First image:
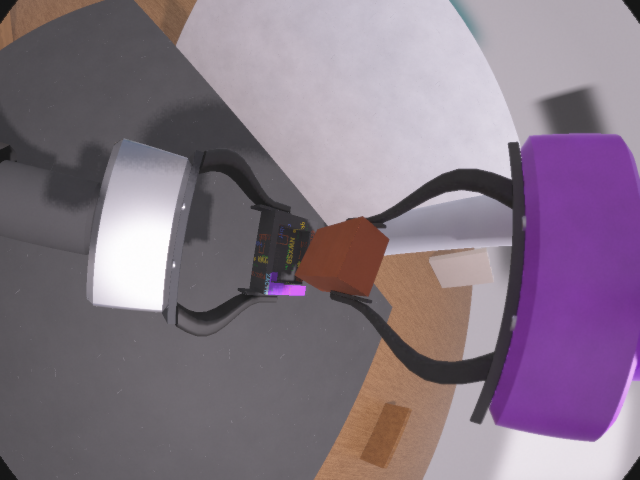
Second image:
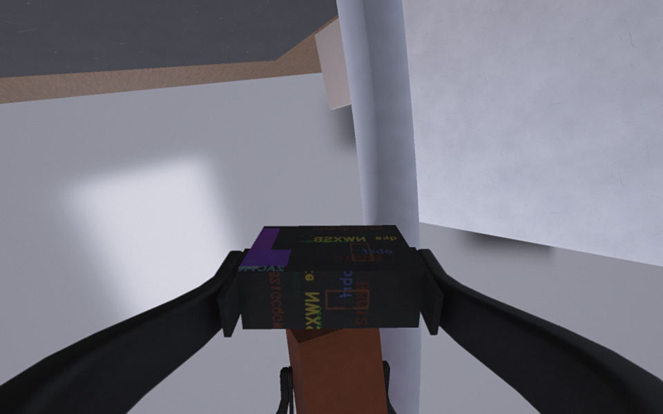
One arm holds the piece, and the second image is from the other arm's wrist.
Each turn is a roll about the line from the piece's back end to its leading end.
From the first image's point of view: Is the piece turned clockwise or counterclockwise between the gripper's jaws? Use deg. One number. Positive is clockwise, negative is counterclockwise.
+18
